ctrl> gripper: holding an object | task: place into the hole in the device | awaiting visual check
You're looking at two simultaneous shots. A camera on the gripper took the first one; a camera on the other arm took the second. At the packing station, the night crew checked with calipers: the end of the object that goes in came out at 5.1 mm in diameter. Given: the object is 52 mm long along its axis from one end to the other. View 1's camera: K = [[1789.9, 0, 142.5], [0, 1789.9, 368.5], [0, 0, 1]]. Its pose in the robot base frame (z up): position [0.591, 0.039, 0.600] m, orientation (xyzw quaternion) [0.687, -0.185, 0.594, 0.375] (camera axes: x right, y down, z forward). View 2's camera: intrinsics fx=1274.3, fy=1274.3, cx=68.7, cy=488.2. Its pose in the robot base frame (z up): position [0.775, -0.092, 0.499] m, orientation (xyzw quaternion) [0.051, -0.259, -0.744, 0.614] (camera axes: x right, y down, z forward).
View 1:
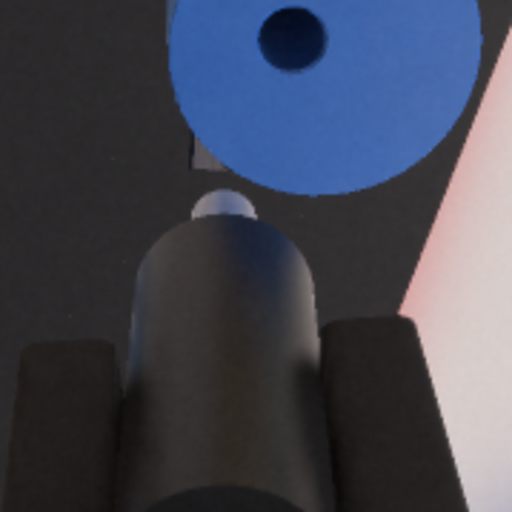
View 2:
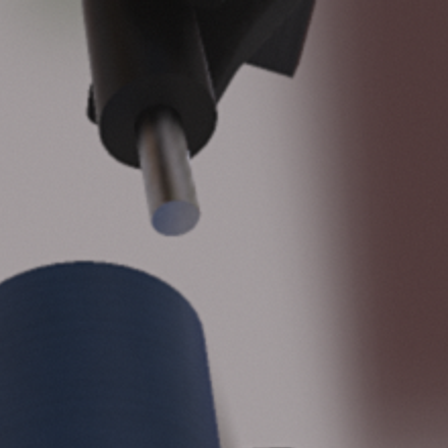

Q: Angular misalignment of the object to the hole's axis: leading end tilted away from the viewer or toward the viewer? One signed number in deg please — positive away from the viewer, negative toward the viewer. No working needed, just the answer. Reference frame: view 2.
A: 2

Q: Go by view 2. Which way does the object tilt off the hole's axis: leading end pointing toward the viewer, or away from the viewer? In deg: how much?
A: 2° away

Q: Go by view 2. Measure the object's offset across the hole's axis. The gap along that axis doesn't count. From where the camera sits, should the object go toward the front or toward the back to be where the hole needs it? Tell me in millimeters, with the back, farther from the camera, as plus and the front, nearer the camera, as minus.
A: +4.5 mm

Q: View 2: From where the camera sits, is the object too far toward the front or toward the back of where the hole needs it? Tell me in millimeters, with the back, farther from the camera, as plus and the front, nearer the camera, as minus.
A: -4.5 mm
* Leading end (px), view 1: (223, 218)
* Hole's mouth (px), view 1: (291, 40)
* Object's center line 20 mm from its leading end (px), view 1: (223, 328)
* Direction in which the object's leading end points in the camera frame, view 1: [0.04, -0.45, 0.89]
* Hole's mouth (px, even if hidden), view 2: (69, 335)
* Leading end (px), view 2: (175, 218)
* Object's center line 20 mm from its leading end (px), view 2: (152, 93)
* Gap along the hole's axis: 10.5 mm
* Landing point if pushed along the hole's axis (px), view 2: (185, 291)
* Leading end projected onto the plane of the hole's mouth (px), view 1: (219, 167)

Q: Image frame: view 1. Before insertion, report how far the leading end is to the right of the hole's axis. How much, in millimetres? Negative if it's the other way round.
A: -7.3
